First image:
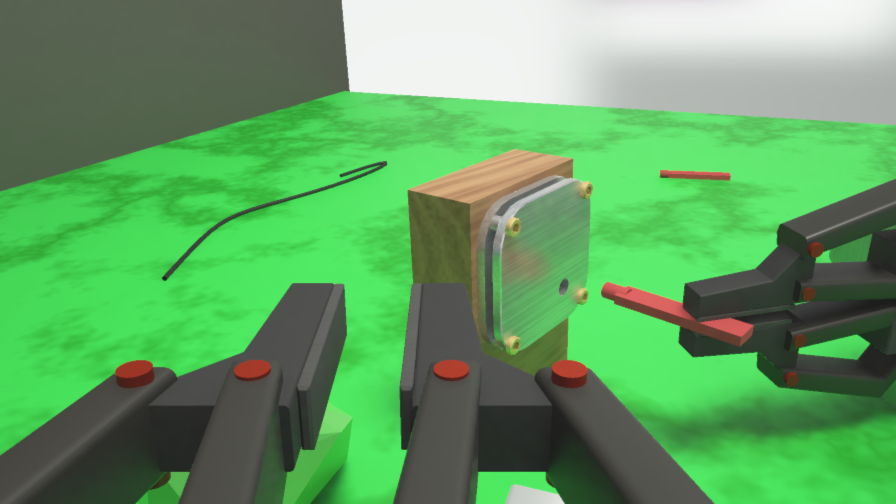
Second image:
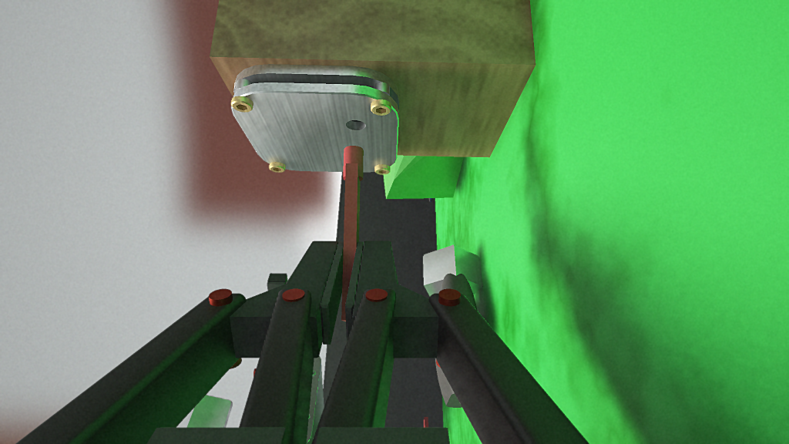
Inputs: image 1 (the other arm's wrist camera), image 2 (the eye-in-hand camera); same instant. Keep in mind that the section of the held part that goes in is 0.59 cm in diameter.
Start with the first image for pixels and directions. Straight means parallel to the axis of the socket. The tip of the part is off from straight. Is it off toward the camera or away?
away
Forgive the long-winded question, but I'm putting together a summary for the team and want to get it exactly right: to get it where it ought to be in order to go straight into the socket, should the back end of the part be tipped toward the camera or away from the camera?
Away
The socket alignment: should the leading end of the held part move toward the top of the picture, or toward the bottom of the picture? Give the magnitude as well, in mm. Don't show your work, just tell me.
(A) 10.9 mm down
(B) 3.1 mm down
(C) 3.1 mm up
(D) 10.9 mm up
B
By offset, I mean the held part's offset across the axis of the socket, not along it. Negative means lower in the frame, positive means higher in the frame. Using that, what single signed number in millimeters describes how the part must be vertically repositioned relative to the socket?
-3.1 mm
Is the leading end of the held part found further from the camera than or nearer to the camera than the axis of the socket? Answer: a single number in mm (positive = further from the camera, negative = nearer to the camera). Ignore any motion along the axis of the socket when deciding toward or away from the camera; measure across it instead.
6.8
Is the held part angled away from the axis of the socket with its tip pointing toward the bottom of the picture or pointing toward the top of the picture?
up
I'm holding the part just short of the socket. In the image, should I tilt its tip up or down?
Down
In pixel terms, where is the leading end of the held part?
(605, 289)
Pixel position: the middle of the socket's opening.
(563, 287)
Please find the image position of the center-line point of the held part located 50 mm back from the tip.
(746, 335)
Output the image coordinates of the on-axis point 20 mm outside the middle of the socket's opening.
(615, 301)
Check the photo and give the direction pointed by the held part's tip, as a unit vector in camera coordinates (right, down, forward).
[-0.73, -0.25, 0.63]
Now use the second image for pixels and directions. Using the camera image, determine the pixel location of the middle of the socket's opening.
(355, 125)
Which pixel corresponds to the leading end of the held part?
(353, 149)
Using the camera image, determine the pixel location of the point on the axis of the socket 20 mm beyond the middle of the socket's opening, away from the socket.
(352, 182)
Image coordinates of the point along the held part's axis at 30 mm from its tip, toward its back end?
(351, 248)
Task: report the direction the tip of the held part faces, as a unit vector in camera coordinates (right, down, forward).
[0.00, -0.97, 0.24]
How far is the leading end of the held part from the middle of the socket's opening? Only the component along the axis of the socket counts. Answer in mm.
12.4 mm
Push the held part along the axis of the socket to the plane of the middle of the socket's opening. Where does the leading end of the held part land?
(355, 113)
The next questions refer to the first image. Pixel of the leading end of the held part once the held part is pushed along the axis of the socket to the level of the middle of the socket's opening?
(574, 281)
